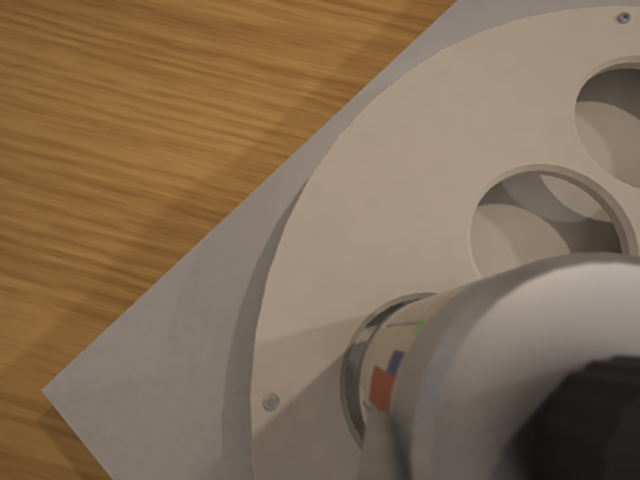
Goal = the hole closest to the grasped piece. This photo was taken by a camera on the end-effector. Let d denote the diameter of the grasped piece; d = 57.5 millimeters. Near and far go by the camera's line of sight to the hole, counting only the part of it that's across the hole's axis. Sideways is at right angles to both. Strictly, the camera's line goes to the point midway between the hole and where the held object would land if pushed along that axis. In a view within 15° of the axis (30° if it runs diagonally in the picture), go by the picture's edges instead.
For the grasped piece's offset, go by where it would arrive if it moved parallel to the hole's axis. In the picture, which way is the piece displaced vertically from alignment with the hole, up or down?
Up
